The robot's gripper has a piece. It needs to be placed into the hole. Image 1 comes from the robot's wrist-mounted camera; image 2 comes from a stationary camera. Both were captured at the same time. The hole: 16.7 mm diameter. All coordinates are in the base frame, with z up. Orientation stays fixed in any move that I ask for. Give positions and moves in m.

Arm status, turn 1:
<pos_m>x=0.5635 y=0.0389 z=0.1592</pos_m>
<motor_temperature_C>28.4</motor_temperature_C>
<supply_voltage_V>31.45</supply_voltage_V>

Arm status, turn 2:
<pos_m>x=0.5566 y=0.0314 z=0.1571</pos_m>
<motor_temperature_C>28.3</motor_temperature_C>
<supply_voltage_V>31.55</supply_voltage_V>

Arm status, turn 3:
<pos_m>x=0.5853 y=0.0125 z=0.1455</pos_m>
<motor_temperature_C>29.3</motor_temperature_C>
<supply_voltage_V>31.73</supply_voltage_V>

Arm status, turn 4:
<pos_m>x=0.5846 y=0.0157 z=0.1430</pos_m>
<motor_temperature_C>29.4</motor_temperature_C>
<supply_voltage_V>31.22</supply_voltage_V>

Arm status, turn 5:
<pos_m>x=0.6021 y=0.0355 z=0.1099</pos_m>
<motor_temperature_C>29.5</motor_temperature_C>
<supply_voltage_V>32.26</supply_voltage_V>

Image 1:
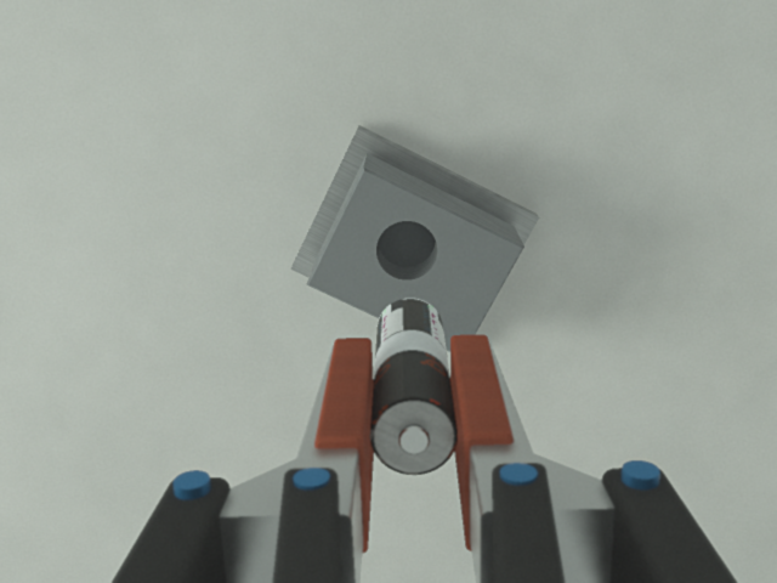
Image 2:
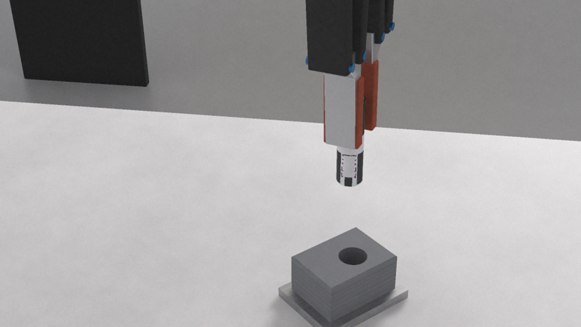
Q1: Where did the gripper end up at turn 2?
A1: x=0.5566 y=0.0314 z=0.1571
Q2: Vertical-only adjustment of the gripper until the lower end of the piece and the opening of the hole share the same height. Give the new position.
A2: x=0.6021 y=0.0355 z=0.0590
